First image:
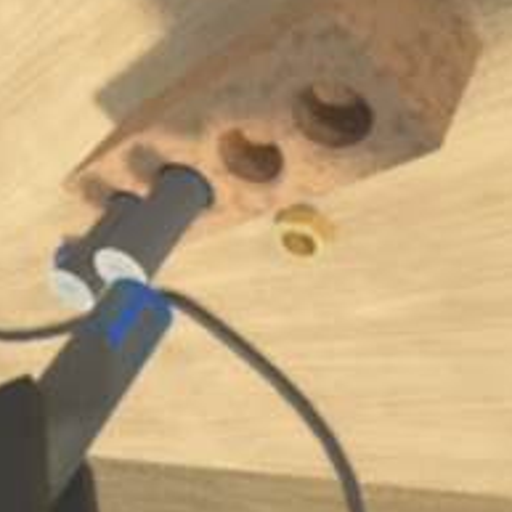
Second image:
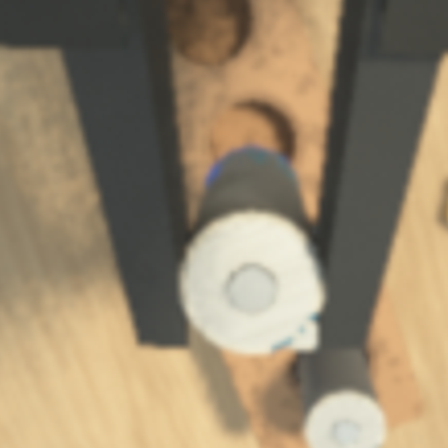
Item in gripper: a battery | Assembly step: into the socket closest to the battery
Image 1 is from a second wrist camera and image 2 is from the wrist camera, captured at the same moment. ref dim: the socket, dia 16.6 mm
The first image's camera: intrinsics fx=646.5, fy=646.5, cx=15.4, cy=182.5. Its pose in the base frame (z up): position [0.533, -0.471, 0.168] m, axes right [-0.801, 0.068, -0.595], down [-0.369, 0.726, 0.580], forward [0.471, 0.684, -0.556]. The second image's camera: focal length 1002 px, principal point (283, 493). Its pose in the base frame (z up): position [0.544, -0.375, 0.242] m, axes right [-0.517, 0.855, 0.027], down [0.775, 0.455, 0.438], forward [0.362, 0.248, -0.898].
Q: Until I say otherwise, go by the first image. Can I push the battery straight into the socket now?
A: Yes. It's lined up and straight, so guide it straight in.

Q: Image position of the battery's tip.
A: (141, 302)

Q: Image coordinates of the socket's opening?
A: (246, 160)

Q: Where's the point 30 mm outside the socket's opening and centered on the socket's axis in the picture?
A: (192, 236)

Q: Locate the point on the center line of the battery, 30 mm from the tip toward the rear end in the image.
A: (58, 418)

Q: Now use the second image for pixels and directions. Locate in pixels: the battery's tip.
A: (252, 197)

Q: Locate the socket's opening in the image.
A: (253, 146)

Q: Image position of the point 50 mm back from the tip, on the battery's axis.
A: (252, 286)

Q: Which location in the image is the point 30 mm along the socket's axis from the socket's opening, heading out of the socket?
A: (253, 170)

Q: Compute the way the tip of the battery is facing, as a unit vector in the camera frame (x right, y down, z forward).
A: [-0.03, -0.44, 0.90]

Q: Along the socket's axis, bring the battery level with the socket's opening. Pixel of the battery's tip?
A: (252, 150)

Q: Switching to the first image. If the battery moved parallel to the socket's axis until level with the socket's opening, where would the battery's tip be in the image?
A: (243, 159)

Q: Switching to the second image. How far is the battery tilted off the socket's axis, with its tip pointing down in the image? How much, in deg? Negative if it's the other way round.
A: 0
